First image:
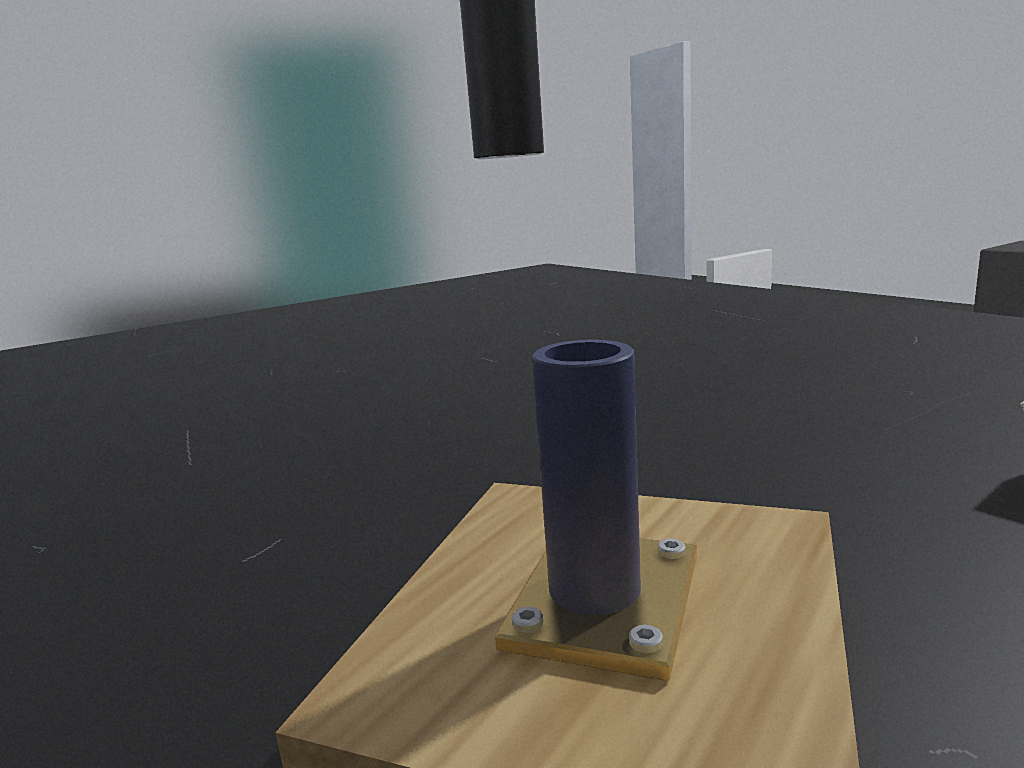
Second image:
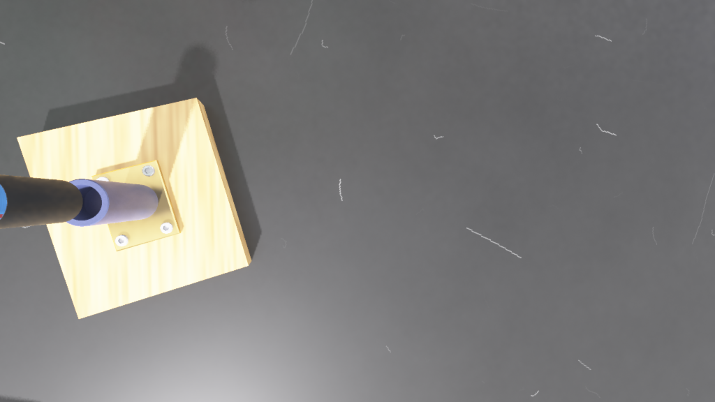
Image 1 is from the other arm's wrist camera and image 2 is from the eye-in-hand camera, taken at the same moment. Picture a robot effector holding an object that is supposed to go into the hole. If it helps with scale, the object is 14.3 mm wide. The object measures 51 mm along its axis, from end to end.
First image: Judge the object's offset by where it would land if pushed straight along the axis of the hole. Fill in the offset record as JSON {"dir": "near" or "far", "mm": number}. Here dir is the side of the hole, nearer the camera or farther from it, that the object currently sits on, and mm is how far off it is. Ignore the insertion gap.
{"dir": "far", "mm": 7.7}
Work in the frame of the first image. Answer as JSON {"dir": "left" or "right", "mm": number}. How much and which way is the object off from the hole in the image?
{"dir": "left", "mm": 12.4}
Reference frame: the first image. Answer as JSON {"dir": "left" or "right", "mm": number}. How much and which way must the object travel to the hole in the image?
{"dir": "right", "mm": 12.4}
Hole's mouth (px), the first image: (582, 351)
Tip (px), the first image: (509, 156)
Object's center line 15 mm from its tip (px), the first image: (502, 76)
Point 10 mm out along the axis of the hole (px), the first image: (580, 303)
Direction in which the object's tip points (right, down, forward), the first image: [0.08, 0.95, 0.29]
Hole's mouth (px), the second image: (81, 202)
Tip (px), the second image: (59, 201)
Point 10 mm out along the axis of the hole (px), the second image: (66, 202)
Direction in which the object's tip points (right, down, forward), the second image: [-0.19, 0.00, 0.98]
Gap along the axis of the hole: 39.6 mm
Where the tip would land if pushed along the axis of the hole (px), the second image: (119, 201)
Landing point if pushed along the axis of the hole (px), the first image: (523, 346)
